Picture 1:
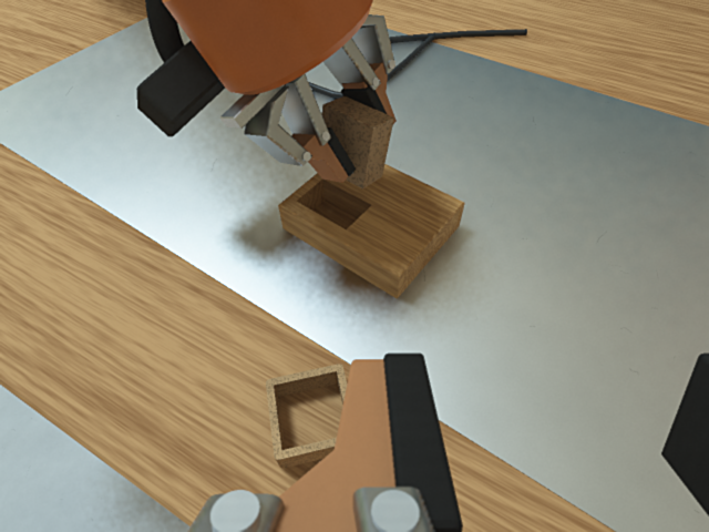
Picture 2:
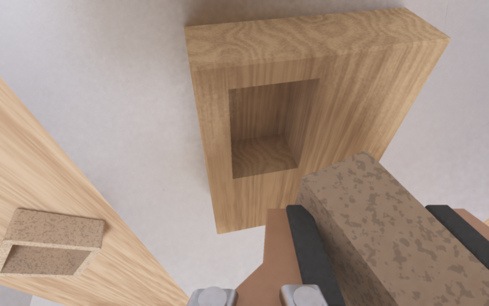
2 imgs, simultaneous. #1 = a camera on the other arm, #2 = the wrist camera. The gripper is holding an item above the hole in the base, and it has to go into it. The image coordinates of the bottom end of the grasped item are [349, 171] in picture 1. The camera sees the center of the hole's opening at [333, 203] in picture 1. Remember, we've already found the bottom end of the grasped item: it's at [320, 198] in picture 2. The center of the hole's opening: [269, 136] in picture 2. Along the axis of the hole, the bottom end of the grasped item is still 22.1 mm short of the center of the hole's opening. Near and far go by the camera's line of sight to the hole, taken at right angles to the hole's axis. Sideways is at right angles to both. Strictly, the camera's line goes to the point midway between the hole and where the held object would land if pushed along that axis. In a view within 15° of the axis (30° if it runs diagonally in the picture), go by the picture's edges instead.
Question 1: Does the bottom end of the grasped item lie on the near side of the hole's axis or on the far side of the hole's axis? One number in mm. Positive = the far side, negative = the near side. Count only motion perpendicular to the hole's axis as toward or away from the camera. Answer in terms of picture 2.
8.8

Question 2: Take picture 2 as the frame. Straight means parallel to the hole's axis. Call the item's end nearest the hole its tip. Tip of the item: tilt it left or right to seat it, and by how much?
Right by 12°

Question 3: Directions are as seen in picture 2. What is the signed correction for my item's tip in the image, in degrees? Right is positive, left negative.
12°

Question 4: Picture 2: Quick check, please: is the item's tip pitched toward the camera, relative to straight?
Yes
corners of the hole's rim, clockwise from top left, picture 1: [296, 201], [322, 178], [371, 205], [346, 229]
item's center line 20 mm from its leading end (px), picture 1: [354, 139]
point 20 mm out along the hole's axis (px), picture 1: [332, 178]
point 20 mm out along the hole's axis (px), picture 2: [289, 186]
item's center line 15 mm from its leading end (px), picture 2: [354, 244]
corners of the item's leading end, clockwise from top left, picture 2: [301, 176], [365, 149], [332, 213], [284, 236]
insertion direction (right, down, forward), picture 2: [-0.21, -0.74, 0.64]
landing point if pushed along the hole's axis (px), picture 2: [295, 144]
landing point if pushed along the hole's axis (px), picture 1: [350, 198]

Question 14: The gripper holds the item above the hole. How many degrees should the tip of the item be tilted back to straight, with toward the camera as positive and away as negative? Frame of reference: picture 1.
-10°

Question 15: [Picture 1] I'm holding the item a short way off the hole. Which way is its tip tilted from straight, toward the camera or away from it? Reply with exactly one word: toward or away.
toward
